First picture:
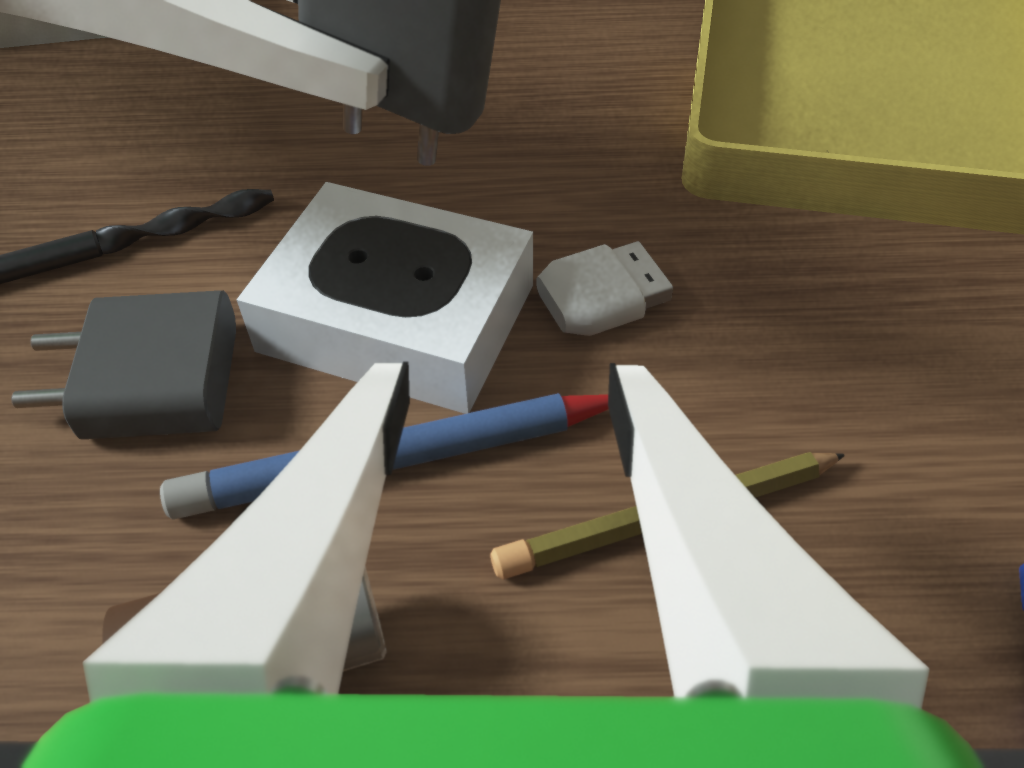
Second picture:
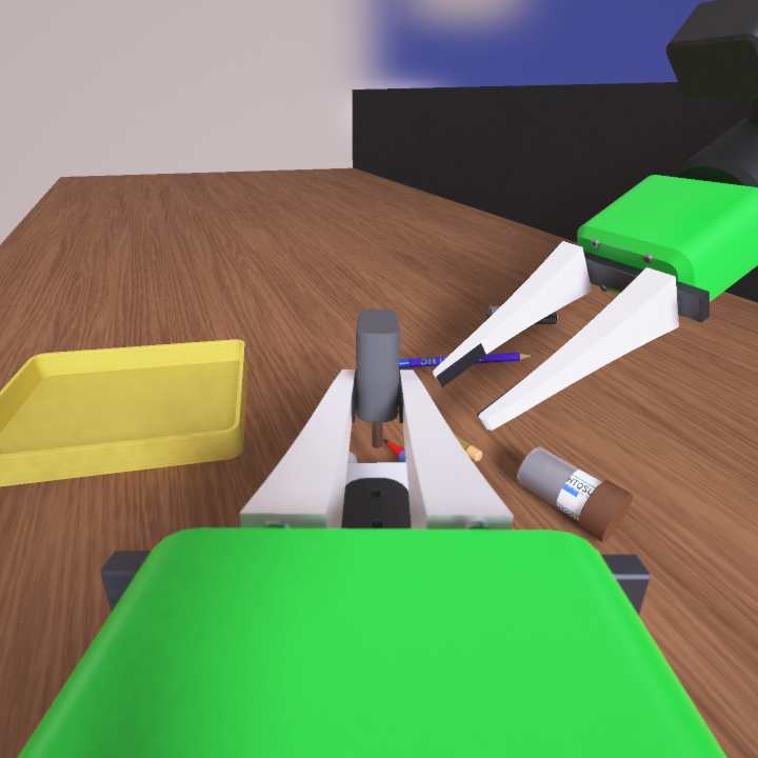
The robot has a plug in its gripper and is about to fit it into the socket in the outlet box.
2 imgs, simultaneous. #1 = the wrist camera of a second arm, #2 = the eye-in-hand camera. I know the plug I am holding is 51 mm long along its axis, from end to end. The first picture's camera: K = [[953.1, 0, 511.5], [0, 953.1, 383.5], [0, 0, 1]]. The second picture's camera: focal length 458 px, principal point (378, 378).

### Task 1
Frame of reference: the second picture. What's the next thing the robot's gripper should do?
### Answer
Tilt the plug's rear end 10 degrees nearer to the camera, pivoting on its tip. Twist it 3 degrees anticlockwise, as seen from its rear end. Move the plug 4.6 mm nearer to the camera. Then push it straight in.
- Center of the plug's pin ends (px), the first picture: (389, 145)
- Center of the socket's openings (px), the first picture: (390, 264)
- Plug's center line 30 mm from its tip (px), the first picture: (395, 30)
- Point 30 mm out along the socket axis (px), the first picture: (375, 172)
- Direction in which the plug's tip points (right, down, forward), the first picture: [-0.15, 0.57, 0.81]
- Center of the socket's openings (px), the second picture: (376, 507)
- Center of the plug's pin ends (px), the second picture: (377, 435)
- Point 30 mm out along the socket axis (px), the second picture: (377, 458)
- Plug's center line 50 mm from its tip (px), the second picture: (378, 321)
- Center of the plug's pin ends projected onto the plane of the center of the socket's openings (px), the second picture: (375, 500)
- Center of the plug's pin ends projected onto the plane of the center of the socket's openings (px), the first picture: (406, 268)

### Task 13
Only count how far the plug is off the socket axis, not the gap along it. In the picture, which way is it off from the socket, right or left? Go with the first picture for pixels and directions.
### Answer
right
